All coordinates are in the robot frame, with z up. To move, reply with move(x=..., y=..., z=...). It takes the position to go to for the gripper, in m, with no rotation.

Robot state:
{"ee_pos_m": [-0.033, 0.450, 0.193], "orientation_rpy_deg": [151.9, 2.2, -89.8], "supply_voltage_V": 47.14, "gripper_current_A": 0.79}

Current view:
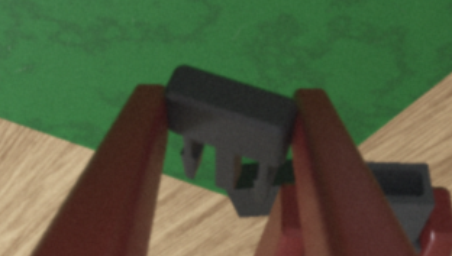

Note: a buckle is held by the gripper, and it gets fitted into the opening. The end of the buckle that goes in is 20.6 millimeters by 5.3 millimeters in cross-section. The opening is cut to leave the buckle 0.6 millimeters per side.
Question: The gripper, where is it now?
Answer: [-0.033, 0.450, 0.193]
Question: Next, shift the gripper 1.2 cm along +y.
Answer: move(x=-0.033, y=0.462, z=0.193)
